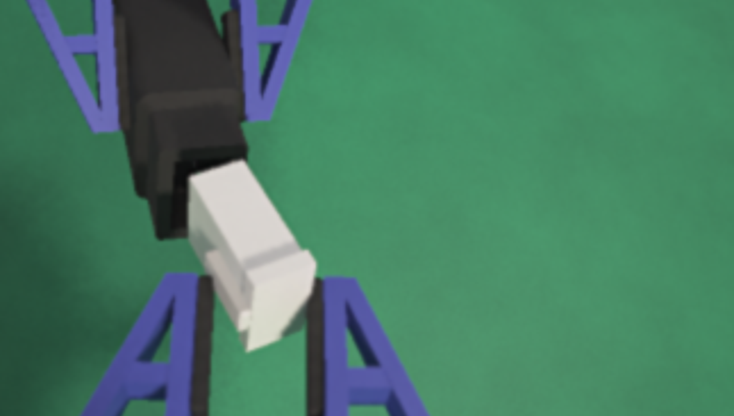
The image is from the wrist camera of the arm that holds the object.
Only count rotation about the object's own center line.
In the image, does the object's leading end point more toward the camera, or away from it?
Away
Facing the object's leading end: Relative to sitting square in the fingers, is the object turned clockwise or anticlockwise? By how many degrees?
4° anticlockwise
